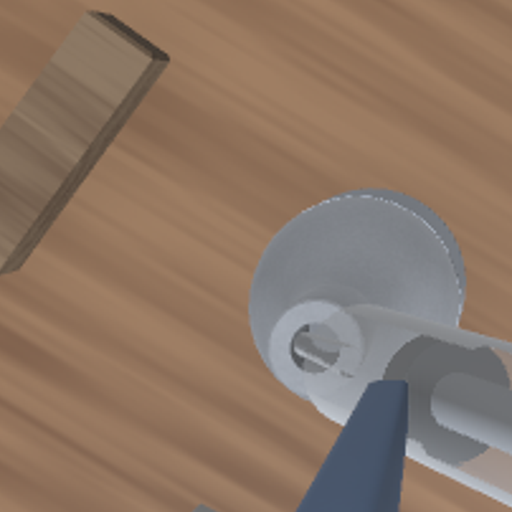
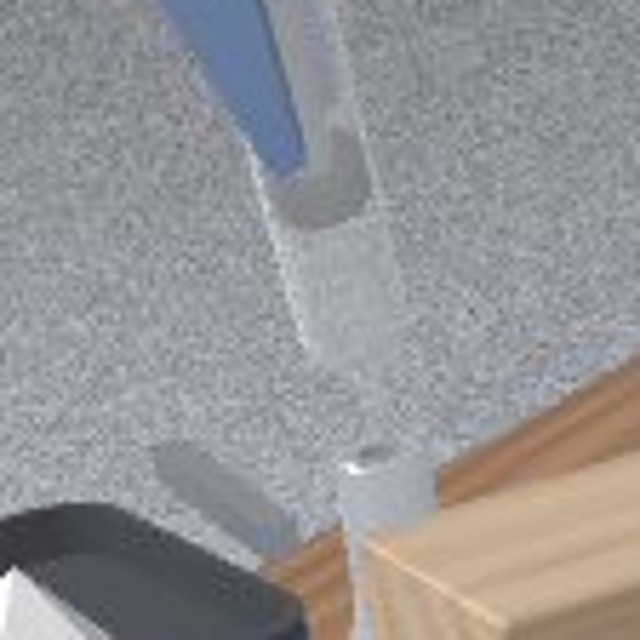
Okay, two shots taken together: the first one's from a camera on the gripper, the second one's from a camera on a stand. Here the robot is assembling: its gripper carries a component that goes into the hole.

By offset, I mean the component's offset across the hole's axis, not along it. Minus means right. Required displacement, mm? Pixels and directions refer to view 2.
1.0 mm

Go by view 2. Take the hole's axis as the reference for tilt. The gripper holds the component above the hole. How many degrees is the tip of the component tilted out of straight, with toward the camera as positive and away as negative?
-26°

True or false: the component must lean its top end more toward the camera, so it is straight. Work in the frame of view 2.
False

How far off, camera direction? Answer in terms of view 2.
1.2 mm too far from the camera.

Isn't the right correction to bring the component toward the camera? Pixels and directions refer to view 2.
Yes

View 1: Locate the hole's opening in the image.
[315, 347]

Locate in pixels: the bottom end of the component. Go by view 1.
[304, 343]

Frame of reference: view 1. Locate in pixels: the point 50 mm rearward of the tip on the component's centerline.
[438, 394]

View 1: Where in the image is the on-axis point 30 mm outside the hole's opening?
[284, 383]

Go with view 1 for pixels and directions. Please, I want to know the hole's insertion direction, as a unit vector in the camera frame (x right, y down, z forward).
[-0.01, 0.07, 1.00]

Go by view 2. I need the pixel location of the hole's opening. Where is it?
[380, 451]

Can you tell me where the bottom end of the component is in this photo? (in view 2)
[385, 441]

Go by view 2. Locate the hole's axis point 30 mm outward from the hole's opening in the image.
[349, 259]

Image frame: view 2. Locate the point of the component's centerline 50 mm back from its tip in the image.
[319, 190]

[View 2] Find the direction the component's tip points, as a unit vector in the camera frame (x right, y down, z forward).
[0.10, 0.66, 0.75]

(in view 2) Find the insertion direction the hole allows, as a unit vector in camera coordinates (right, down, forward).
[0.11, 0.92, 0.37]

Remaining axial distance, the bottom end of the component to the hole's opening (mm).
1.1 mm

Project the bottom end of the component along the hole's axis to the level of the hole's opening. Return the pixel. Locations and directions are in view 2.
[386, 448]

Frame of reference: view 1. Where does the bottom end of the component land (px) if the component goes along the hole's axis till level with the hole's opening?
[305, 342]
